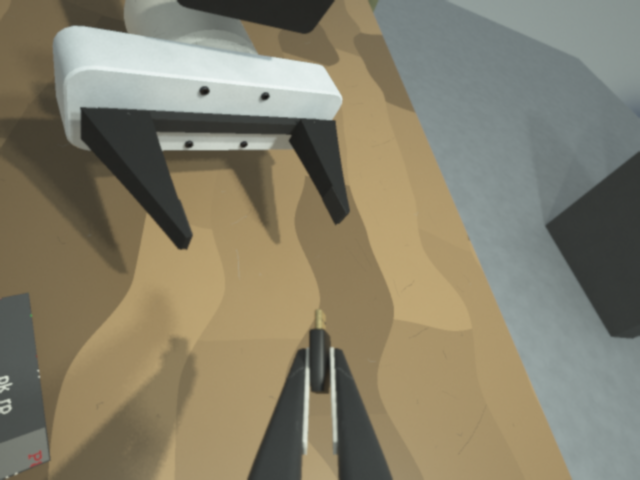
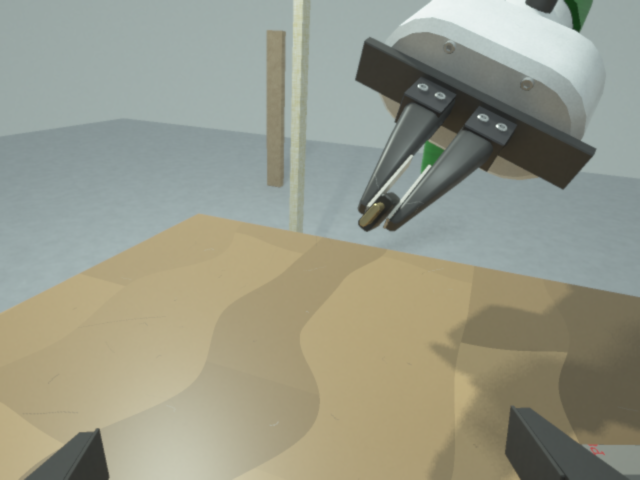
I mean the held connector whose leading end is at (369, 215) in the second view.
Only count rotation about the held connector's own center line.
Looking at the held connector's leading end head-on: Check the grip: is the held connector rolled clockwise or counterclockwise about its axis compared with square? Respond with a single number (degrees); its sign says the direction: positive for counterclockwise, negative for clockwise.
-12

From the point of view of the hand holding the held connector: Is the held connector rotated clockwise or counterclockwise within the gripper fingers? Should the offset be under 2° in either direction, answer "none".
Counterclockwise

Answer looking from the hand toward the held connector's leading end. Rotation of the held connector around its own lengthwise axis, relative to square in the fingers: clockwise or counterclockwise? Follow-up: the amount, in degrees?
Counterclockwise, 12°

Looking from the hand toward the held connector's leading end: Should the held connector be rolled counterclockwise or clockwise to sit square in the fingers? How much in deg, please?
Clockwise, 12°
